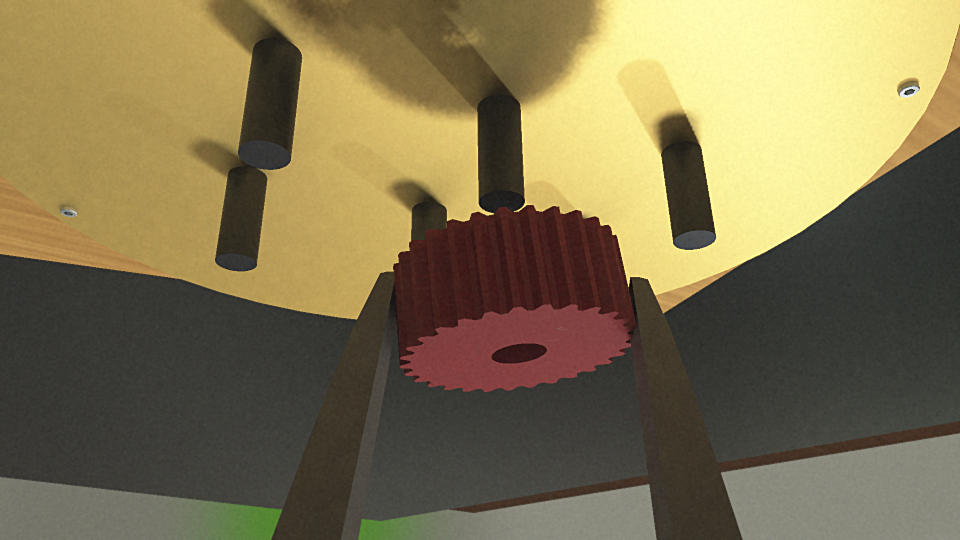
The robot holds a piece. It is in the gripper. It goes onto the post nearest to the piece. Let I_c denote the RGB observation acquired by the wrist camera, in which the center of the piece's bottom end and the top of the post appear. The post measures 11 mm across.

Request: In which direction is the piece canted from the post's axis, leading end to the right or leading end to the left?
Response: left

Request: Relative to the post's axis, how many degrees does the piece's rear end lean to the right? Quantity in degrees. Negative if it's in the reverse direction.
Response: 6

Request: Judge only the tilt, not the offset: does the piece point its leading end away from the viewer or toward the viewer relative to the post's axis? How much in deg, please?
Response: 0 degrees
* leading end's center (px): (505, 264)
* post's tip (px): (501, 202)
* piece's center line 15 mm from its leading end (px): (514, 325)
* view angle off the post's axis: 59 degrees
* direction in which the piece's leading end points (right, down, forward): [-0.12, -0.89, 0.44]
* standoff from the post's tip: 0.0164 m
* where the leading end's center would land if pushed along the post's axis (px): (504, 202)
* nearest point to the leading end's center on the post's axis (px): (503, 264)
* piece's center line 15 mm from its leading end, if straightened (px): (507, 325)
